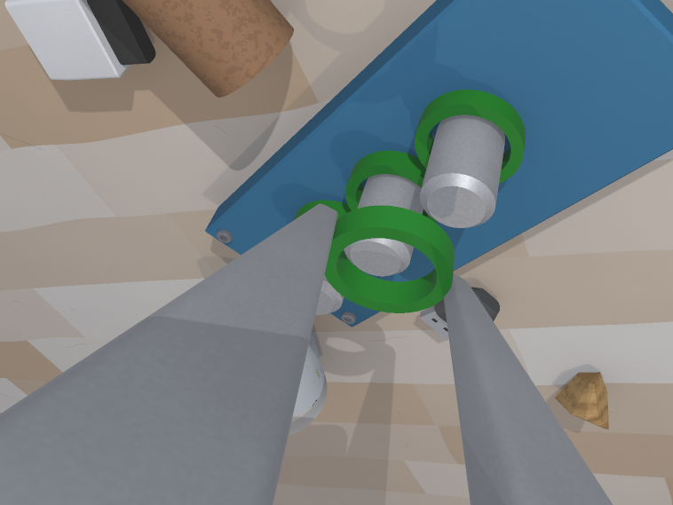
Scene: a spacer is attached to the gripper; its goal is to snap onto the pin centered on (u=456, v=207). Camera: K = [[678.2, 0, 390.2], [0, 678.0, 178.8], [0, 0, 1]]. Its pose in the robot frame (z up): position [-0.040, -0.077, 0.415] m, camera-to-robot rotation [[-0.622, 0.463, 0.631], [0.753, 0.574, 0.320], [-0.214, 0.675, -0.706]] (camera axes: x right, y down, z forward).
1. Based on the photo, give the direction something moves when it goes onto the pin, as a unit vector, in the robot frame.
[0.00, 0.00, -1.00]
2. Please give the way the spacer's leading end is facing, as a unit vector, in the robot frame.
[0.05, -0.04, -1.00]
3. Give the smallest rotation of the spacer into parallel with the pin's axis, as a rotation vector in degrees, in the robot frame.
[2, 3, 0]
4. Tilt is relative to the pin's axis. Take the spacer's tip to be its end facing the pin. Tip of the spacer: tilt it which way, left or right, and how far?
3.6° to the right
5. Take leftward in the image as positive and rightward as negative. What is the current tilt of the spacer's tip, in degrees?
3.6°
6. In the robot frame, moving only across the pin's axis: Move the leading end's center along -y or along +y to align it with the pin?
+y
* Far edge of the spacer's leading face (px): (383, 288)
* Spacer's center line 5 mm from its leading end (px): (387, 268)
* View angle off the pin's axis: 46.0°
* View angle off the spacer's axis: 49.4°
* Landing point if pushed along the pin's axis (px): (405, 198)
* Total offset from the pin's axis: 11.6 mm
